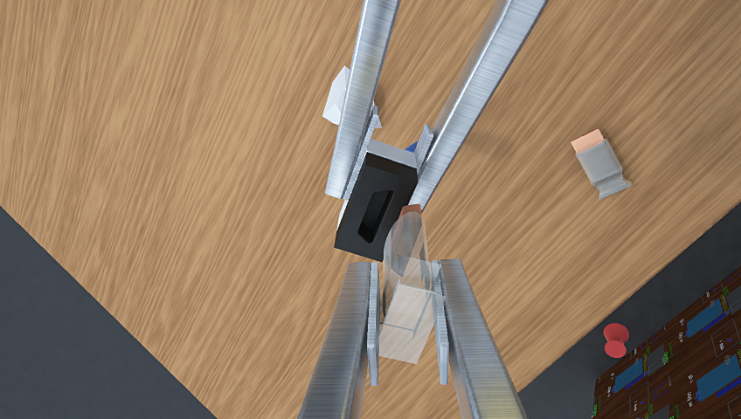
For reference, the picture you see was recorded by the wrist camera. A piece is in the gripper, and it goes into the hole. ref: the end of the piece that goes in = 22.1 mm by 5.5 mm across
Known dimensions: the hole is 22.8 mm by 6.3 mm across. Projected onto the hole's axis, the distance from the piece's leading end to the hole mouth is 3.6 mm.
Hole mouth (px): (374, 216)
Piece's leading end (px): (403, 227)
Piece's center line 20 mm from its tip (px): (404, 261)
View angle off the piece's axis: 32°
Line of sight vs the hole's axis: 31°
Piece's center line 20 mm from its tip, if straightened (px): (404, 261)
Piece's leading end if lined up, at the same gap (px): (373, 221)
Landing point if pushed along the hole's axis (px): (403, 222)
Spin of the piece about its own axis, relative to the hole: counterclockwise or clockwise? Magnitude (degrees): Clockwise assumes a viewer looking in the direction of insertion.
4° counterclockwise
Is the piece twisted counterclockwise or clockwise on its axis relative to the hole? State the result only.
Counterclockwise
